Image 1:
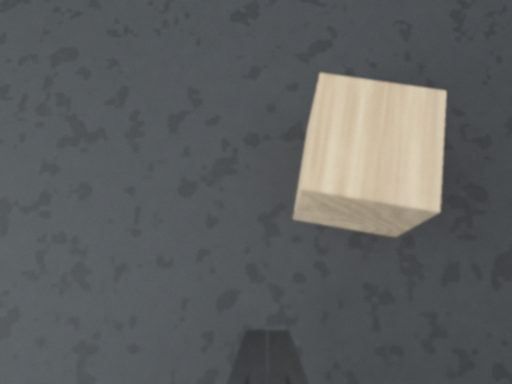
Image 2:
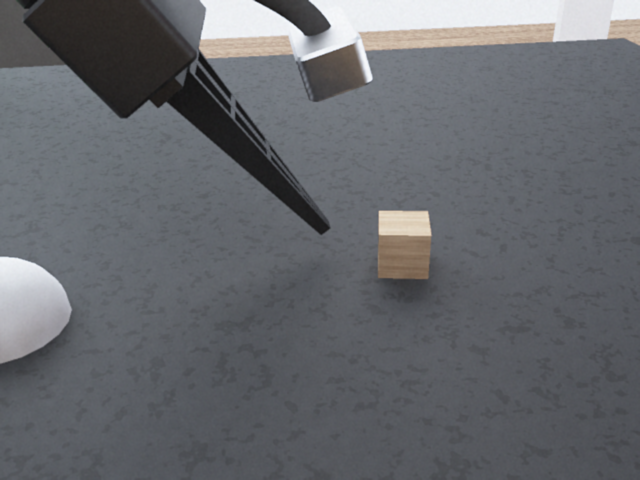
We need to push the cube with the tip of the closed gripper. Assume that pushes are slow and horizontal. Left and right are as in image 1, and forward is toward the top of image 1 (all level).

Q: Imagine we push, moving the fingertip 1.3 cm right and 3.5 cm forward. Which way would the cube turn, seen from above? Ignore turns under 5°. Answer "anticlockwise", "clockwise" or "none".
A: clockwise
